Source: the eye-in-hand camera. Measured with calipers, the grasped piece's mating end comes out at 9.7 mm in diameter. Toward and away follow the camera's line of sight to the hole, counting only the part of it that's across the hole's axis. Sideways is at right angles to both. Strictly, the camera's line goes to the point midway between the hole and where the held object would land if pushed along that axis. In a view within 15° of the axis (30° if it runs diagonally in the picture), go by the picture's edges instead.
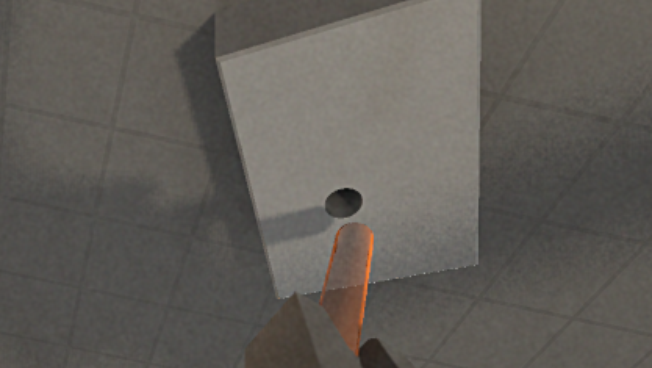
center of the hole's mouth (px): [343, 203]
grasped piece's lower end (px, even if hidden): [354, 237]
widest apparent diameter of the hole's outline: 39 px
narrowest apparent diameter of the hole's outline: 29 px
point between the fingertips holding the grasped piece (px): [320, 346]
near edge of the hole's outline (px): [339, 189]
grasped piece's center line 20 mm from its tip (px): [347, 272]
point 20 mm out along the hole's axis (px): [353, 246]
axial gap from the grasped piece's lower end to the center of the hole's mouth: 17.4 mm
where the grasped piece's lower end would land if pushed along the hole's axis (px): [345, 200]

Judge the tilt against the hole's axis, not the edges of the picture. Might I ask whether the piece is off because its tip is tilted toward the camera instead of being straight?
No

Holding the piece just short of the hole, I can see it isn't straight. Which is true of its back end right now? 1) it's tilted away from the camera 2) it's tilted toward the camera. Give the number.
2

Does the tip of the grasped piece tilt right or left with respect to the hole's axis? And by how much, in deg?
10° right

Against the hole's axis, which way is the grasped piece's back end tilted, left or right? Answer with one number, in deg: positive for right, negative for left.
-10
